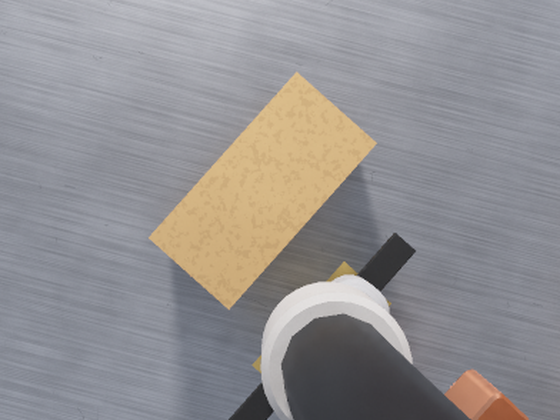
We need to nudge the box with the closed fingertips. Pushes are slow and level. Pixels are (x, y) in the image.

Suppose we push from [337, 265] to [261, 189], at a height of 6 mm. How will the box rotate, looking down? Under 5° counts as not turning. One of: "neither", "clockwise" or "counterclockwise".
neither
